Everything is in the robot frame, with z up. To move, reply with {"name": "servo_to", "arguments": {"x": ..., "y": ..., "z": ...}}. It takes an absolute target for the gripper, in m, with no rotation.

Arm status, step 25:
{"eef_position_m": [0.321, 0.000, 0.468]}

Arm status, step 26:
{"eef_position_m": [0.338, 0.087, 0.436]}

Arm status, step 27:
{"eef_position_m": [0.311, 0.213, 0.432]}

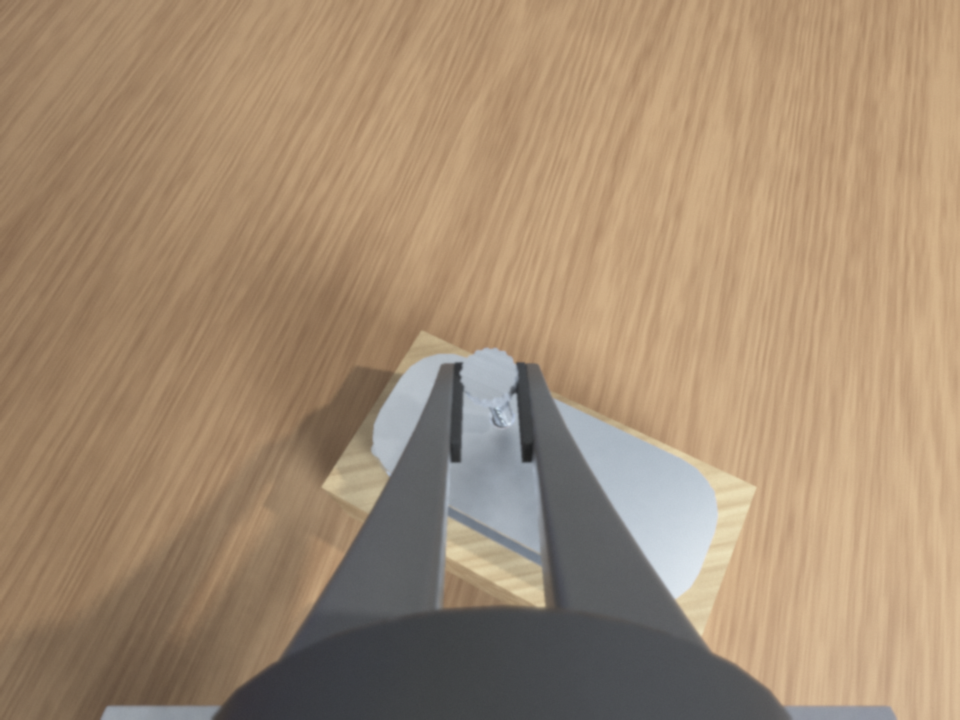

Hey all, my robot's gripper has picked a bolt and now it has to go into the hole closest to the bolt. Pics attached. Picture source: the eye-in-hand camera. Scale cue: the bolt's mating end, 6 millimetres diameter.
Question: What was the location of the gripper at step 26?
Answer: [0.338, 0.087, 0.436]

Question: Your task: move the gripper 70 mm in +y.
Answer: {"name": "servo_to", "arguments": {"x": 0.311, "y": 0.283, "z": 0.432}}
